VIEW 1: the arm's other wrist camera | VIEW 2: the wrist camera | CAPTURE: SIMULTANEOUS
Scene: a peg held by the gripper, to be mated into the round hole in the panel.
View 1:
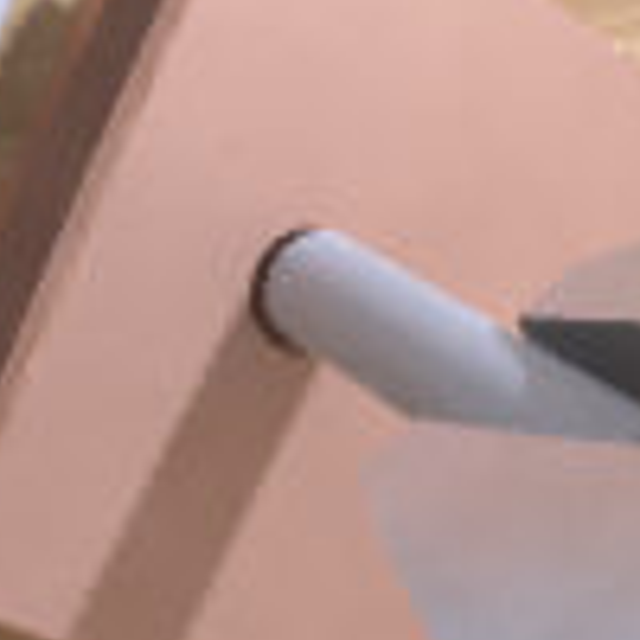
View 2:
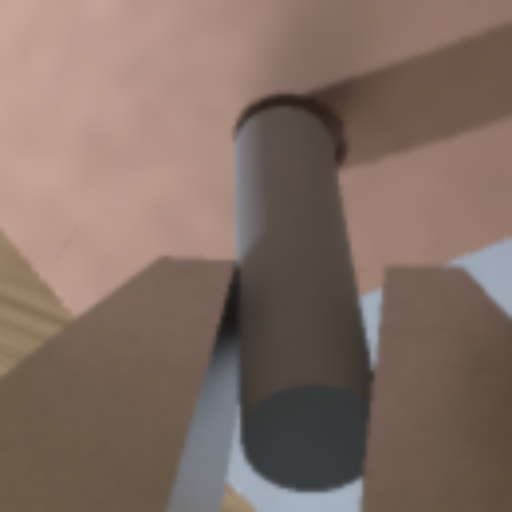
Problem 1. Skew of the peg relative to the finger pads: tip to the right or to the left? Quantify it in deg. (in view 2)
10° left
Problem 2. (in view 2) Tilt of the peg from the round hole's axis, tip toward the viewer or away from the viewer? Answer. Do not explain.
away
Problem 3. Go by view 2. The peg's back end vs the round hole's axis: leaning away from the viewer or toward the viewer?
toward
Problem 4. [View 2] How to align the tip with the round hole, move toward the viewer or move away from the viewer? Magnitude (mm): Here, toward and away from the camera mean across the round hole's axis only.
0.5 mm toward
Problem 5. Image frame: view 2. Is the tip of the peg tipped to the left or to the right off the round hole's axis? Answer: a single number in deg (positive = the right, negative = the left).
-7
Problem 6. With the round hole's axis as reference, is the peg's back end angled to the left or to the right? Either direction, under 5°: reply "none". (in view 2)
right
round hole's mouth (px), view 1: (305, 293)
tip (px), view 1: (316, 286)
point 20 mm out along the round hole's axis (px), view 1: (464, 317)
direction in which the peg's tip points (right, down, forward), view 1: [-0.57, -0.30, 0.76]
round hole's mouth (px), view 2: (291, 140)
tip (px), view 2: (283, 151)
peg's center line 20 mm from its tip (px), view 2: (294, 270)
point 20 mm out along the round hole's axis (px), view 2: (260, 290)
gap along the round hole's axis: 1.1 mm
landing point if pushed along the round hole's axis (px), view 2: (285, 143)
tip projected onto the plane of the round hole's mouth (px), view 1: (308, 284)
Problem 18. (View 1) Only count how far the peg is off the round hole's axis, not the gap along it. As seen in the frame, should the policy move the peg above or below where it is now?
Below
